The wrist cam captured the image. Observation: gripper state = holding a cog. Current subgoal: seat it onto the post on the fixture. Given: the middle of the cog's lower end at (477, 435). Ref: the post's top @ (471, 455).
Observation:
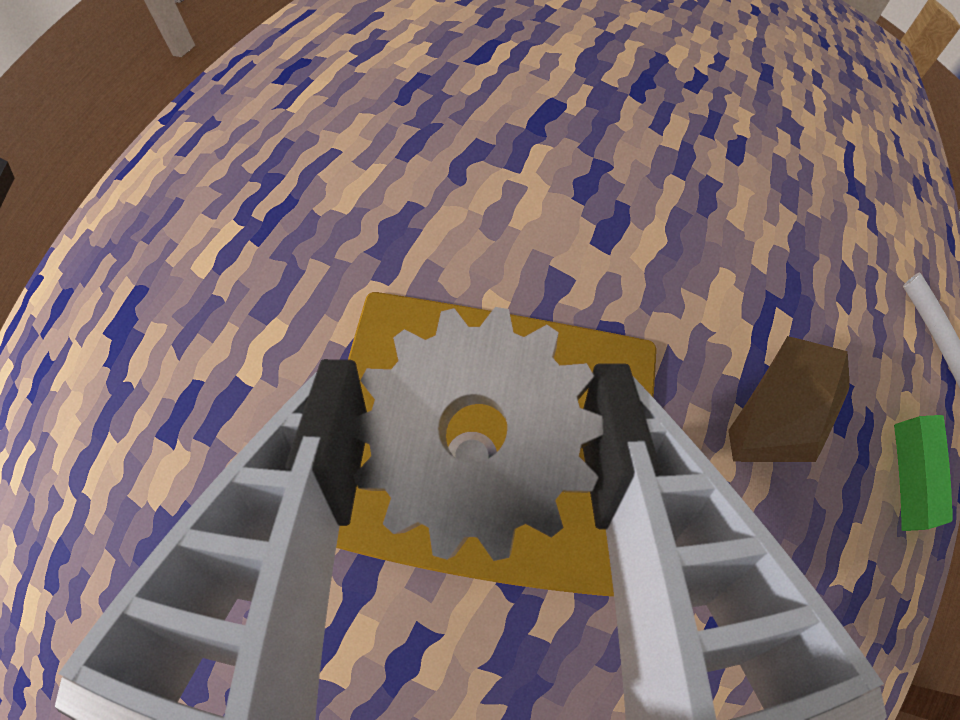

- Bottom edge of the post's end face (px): (471, 472)
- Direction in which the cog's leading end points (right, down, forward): [0.11, 0.32, 0.94]
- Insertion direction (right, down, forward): [-0.01, 0.31, 0.95]
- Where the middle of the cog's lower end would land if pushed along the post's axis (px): (477, 442)
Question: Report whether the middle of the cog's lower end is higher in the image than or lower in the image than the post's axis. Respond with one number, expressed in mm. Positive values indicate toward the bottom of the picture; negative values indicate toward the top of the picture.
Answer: -2.8
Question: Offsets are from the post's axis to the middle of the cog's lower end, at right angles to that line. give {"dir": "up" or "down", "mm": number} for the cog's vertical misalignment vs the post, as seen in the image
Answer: {"dir": "up", "mm": 2.8}
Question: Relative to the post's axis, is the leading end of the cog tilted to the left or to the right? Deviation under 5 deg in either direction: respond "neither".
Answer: Right
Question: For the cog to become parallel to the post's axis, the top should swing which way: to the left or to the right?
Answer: Right
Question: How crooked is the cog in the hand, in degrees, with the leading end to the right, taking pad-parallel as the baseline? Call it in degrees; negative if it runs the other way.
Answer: 7
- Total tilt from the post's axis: 7 deg
